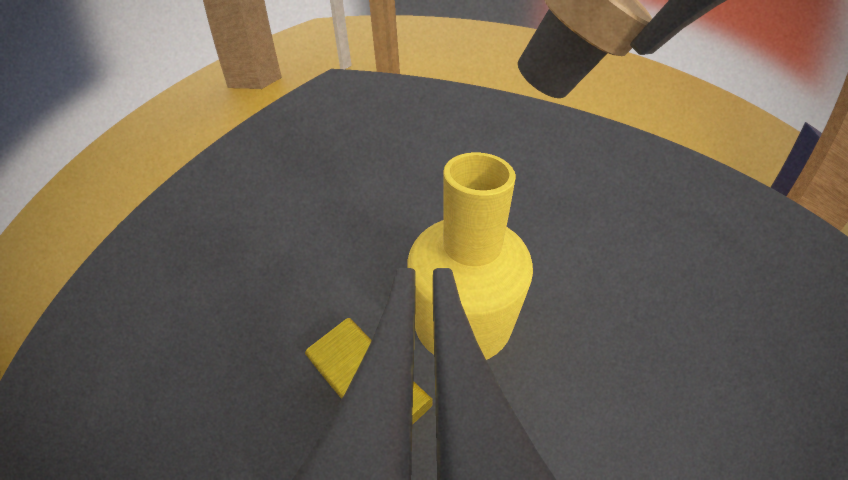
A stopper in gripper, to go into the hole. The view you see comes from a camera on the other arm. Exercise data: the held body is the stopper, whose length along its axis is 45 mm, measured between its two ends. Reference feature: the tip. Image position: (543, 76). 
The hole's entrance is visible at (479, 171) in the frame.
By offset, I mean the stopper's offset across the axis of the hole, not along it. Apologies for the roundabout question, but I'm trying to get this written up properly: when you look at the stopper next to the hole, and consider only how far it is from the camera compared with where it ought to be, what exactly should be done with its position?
Move it closer to the camera
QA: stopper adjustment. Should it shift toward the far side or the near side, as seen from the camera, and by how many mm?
Near side, 12 mm
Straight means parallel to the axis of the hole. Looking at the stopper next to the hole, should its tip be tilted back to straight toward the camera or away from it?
Its tip should be tilted back toward the camera.
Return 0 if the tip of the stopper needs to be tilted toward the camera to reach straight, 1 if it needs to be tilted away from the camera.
0
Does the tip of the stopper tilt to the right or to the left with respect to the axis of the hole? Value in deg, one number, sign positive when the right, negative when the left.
-23
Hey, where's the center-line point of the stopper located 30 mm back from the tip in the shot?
(587, 18)
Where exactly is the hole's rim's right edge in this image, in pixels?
(509, 176)
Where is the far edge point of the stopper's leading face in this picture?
(546, 62)
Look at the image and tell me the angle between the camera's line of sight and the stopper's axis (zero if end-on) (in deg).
61 deg
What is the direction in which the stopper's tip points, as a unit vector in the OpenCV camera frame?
[-0.28, 0.34, 0.90]
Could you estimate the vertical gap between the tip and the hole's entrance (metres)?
0.042 m
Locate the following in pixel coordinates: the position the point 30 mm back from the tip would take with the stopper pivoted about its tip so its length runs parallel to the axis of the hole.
(552, 0)
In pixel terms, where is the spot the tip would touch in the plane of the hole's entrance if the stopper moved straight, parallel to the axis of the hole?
(528, 164)
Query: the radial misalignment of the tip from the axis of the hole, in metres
0.024 m
